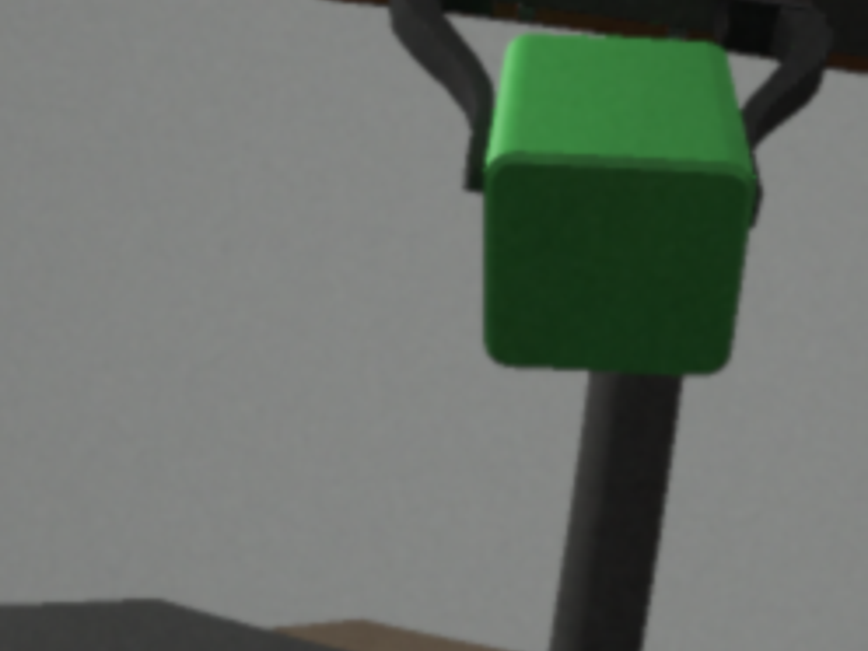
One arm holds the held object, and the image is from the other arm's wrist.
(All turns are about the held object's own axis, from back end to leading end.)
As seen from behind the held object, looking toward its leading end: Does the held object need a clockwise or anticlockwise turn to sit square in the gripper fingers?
Anticlockwise

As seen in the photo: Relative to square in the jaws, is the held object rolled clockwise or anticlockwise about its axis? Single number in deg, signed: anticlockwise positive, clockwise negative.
5
